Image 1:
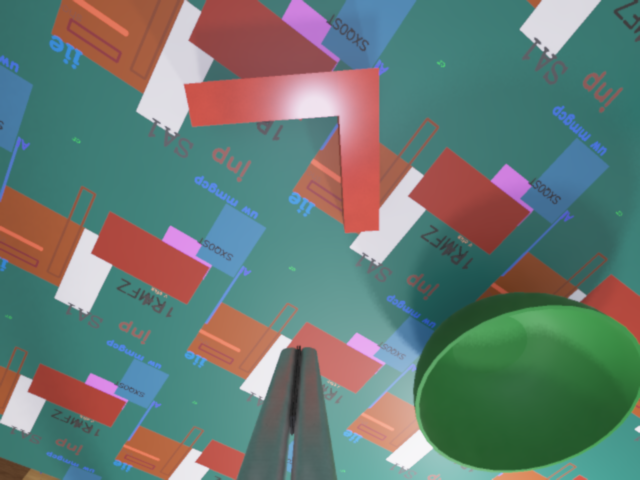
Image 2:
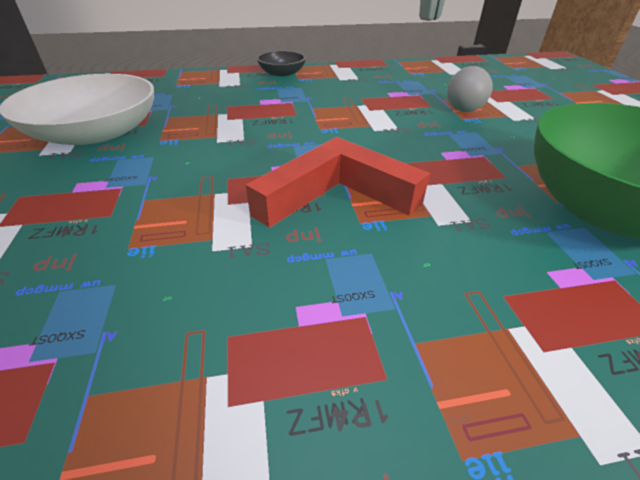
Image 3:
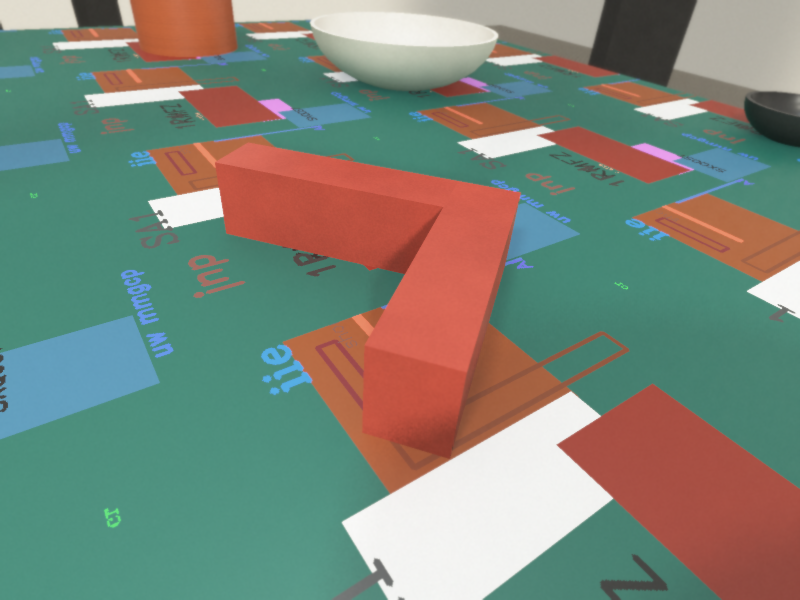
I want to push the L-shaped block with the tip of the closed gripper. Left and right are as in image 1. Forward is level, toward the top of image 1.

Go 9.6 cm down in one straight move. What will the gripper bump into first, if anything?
Nothing
